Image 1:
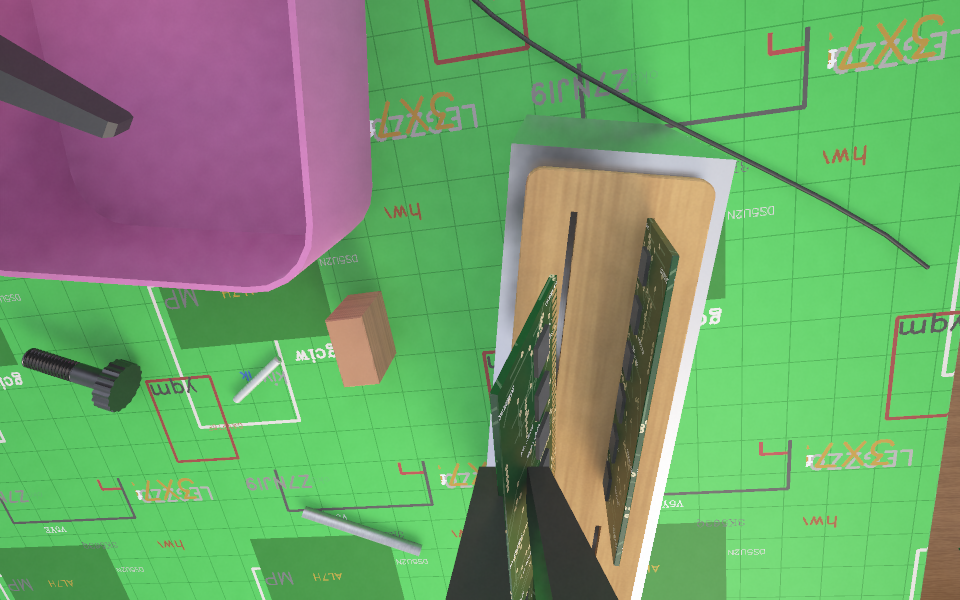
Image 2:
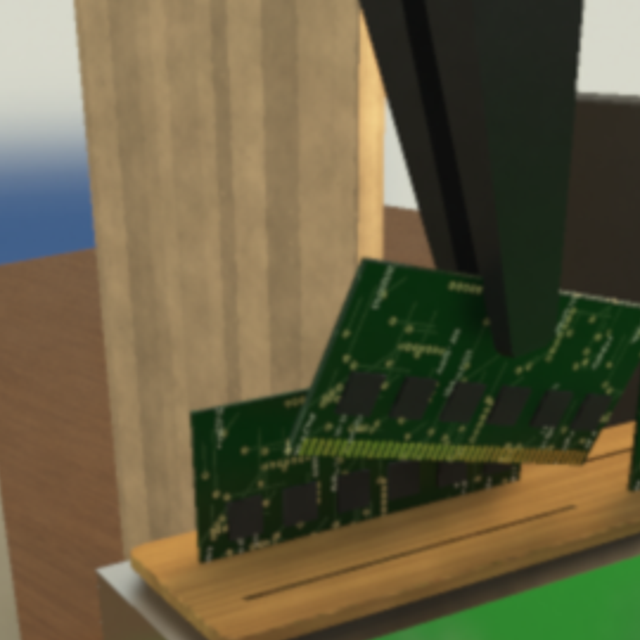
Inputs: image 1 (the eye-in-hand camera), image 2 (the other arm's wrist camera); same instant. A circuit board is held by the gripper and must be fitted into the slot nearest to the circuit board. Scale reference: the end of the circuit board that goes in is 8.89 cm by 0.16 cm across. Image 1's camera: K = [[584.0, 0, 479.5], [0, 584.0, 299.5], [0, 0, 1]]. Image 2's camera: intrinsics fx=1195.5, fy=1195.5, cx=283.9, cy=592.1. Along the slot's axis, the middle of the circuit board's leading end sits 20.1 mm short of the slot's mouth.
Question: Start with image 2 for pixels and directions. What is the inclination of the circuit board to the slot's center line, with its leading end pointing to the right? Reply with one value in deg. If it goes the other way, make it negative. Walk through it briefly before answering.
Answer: Leading end at (448, 459)
20 mm back along its center line: (488, 376)
If it were straight, that would be at (452, 368)
The difference has a component of 36.1 px to the right
At about 4.89 px/mm, that's 36.1 / 4.89 = 7.4 mm
Its back end leans asin(7.4 / 20) = 22° that way, so its leading end points to the left
Answer: -22
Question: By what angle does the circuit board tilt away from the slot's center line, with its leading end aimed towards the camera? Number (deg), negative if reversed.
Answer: -2
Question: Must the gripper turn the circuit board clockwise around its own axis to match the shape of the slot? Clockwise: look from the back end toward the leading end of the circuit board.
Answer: Yes
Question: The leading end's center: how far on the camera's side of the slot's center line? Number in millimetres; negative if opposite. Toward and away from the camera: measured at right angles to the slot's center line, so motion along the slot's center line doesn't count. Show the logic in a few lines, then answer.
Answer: Image 2: leading end at (448, 459), slot at (422, 549)
Image 1: leading end at (553, 409), slot at (556, 357)
Let g be the gap along the axis, d the offset away from image 2's camera, and s the offset to the right in image 2
s ≈ 5.0 mm
In image 2 it looks 19.4 mm out along the axis: 0.9 g + 0.43 d = 19.4
In image 1 it looks -1.4 mm across the axis (right is positive): 0.71 d - 0.7 s = -1.4
Solving: g = 20.1 mm, d = 3.0 mm
Answer: -3.0
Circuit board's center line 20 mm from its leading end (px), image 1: (531, 466)
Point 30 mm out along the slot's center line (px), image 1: (558, 410)
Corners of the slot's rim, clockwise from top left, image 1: (570, 218), (577, 218), (546, 473), (539, 472)
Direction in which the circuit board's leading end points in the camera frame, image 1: [0.36, -0.57, 0.74]
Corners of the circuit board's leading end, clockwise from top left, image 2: (292, 451), (572, 462), (576, 465), (297, 456)
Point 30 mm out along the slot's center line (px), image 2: (426, 419)
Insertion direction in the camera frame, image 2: [0.02, 0.89, 0.46]
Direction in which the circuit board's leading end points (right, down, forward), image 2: [-0.34, 0.80, 0.50]
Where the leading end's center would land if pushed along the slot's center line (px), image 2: (445, 544)
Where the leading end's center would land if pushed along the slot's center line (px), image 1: (552, 373)
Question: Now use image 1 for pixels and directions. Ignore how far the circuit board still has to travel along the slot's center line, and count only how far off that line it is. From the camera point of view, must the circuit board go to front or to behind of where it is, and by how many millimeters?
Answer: To front, 5.7 mm
